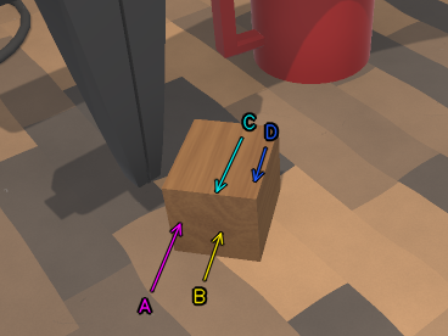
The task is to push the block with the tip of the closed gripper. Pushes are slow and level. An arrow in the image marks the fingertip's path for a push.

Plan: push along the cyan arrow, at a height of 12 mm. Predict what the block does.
It slides, and turns counterclockwise by about 20° (seen from above).
